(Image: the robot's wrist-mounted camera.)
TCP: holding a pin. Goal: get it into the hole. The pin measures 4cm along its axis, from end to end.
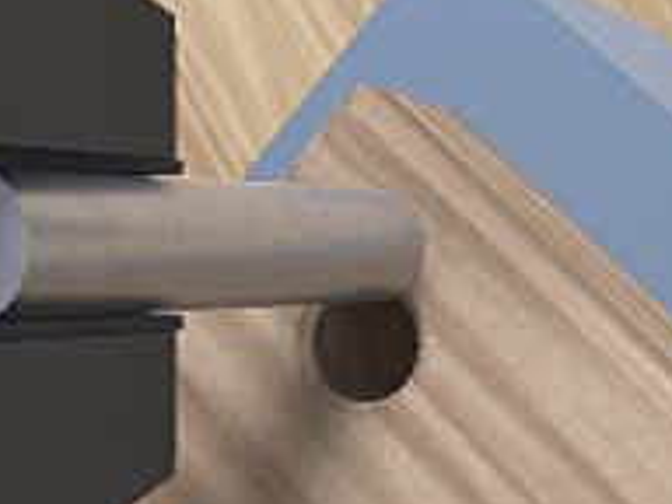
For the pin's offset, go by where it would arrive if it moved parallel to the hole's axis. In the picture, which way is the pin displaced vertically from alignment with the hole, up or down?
Up

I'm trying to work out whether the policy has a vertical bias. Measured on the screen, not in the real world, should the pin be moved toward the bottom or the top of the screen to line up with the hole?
Bottom

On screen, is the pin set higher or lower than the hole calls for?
higher

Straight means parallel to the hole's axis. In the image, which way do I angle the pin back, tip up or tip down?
Tip down

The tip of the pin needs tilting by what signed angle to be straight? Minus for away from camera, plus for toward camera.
-4°

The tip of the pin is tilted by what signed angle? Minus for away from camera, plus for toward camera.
+4°

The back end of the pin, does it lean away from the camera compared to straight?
Yes

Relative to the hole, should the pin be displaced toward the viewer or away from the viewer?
Away from the viewer

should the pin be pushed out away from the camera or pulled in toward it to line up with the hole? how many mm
pushed out away from the camera, 1.6 mm
